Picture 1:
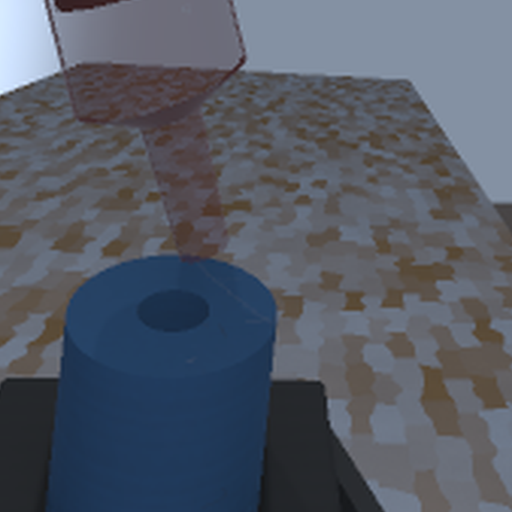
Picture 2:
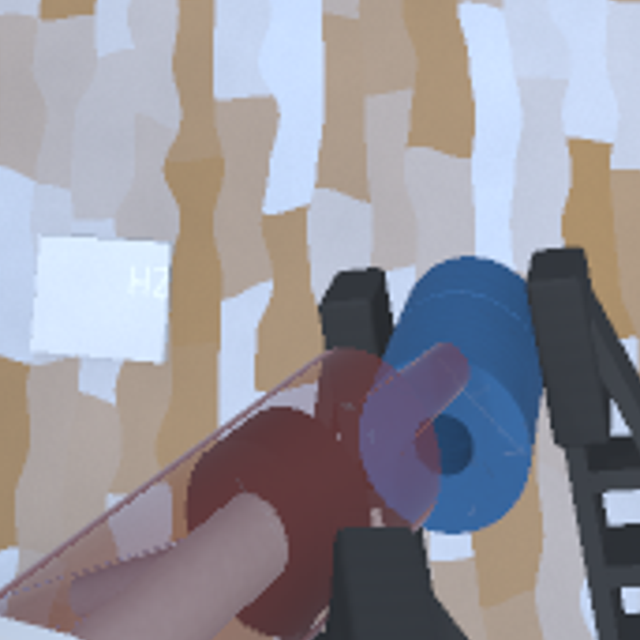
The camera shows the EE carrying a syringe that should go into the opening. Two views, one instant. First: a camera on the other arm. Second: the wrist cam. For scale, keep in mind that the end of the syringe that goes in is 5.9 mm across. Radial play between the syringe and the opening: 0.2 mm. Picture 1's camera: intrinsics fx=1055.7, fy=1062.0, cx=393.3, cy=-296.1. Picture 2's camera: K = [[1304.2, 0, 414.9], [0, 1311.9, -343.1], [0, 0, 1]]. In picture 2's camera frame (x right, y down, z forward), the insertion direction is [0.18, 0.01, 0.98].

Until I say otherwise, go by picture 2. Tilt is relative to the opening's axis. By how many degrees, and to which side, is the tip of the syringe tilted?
20° to the right

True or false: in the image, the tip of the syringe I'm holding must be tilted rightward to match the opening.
False

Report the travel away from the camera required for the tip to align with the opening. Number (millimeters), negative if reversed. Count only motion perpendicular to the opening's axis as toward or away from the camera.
8.4
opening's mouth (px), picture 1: (173,310)
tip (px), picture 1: (204,249)
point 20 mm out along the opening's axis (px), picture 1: (197,79)
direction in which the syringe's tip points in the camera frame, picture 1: [0.26, 0.97, -0.02]
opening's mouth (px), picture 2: (443,444)
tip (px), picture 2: (449,366)
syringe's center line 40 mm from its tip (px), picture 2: (188,595)
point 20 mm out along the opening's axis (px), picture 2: (407,576)
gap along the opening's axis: 1.0 mm
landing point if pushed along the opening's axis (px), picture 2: (451,361)
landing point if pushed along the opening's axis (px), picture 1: (203,259)

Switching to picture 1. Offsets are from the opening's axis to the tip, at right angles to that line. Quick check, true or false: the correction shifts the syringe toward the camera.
True

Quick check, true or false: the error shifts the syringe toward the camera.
False
